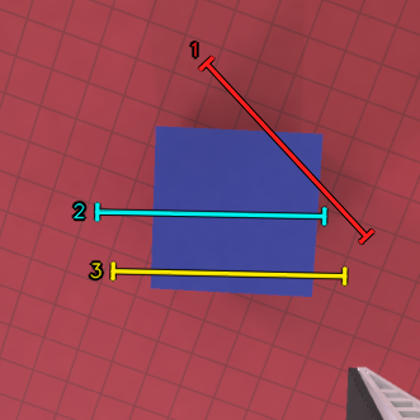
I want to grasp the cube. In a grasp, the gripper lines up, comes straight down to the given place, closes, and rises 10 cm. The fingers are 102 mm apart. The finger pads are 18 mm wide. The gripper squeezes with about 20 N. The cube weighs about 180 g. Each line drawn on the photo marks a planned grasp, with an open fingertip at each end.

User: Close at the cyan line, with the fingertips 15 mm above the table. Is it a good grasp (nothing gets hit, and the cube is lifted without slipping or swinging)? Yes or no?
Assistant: Yes
